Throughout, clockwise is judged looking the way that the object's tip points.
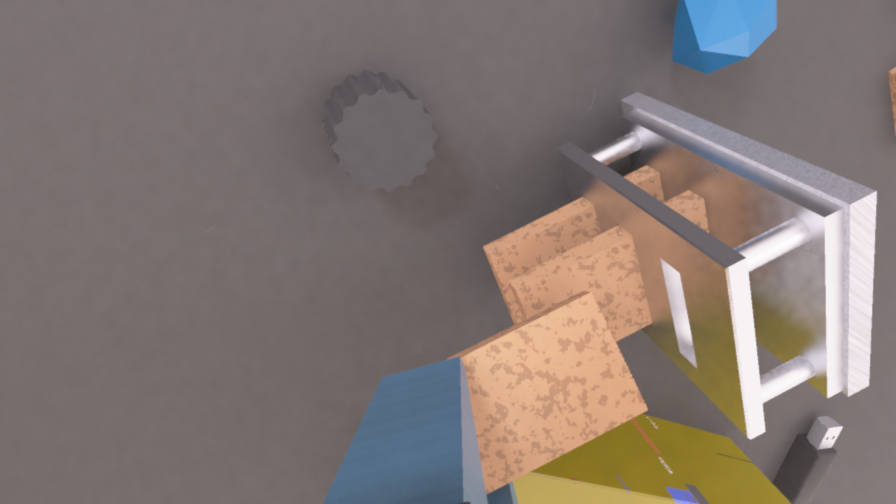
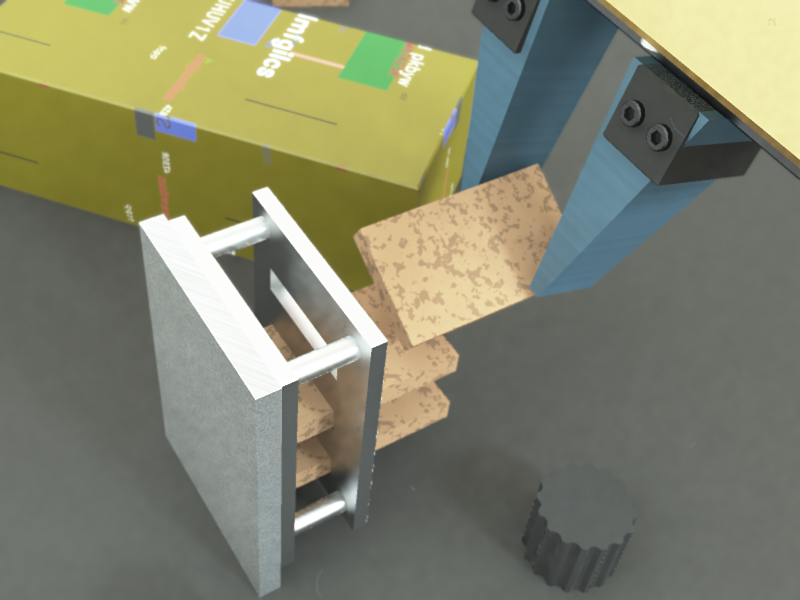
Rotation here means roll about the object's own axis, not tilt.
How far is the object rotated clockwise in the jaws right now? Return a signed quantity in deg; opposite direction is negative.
-31
